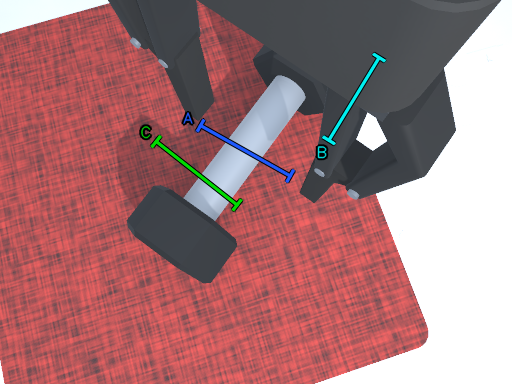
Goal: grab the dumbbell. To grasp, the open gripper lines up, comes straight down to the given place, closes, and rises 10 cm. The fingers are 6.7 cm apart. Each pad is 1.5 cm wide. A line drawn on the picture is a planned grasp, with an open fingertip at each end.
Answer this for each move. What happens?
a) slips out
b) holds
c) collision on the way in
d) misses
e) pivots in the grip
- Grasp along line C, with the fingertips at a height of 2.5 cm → e
